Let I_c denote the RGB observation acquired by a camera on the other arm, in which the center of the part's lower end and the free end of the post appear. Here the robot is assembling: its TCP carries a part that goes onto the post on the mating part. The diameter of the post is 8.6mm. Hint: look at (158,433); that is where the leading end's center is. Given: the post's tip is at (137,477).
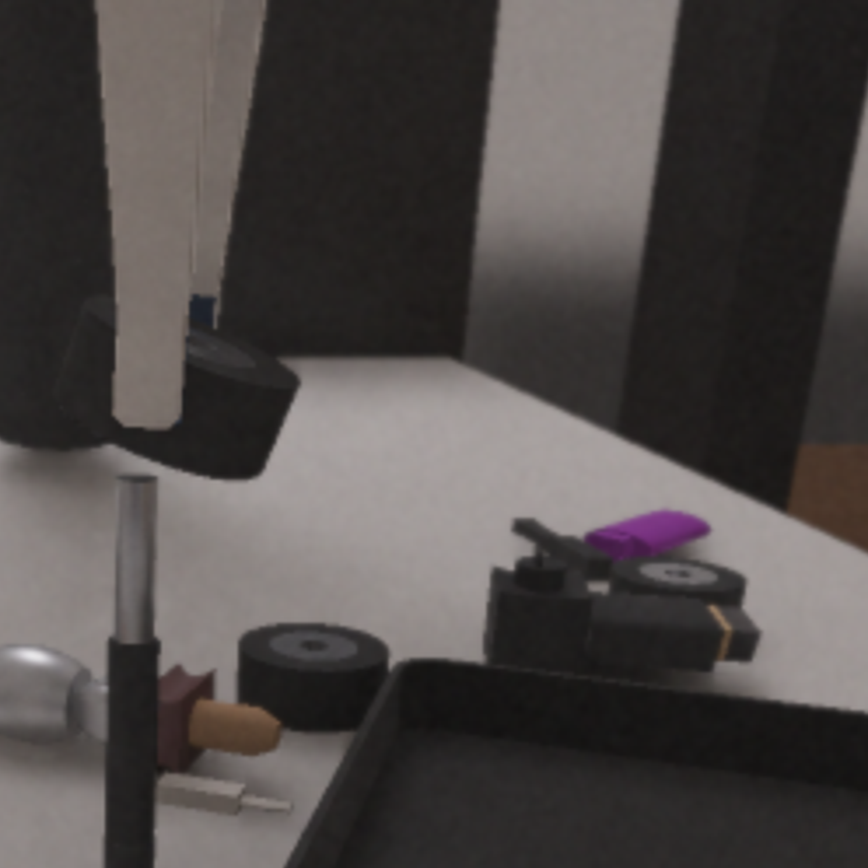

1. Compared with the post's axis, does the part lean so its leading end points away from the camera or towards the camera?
Away

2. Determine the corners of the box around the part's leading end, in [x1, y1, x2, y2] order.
[52, 387, 261, 483]

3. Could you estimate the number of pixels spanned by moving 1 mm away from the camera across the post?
1.0

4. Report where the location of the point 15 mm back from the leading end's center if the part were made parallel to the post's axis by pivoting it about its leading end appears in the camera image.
(160,355)

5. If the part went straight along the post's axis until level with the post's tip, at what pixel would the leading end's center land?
(156,483)
